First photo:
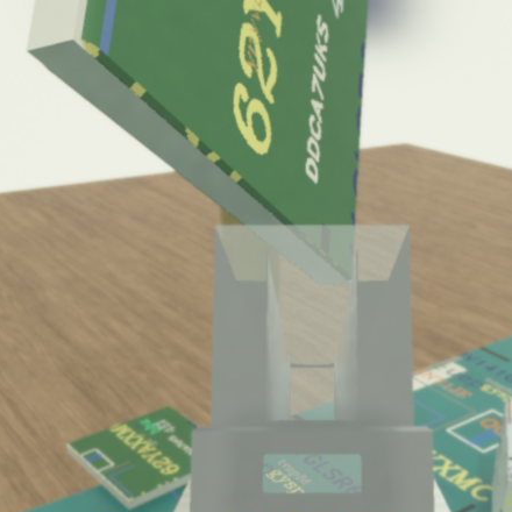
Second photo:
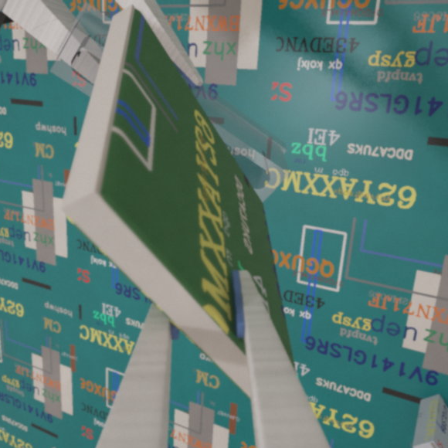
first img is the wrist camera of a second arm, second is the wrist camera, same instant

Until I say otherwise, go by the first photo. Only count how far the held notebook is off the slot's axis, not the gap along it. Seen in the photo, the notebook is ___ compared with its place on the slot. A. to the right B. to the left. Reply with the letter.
B
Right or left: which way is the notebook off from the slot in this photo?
It's off to the left.
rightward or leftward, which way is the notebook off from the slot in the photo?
leftward
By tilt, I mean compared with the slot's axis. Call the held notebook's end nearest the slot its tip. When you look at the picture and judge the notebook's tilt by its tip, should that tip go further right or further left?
The tip should go further right.
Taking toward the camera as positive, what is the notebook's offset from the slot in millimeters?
-1.4 mm
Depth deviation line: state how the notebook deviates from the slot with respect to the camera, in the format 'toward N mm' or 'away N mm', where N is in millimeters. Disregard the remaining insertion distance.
away 1.4 mm
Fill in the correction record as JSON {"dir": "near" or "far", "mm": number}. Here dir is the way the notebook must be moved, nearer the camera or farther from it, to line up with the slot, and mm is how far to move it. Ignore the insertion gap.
{"dir": "near", "mm": 1.4}
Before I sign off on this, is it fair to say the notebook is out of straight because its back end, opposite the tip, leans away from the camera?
Yes
